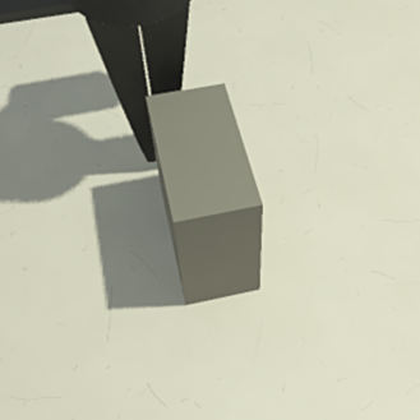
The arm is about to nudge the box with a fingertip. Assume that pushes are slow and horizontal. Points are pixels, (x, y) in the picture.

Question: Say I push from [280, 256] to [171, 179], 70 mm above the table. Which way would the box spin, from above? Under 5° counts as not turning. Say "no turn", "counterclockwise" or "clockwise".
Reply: clockwise
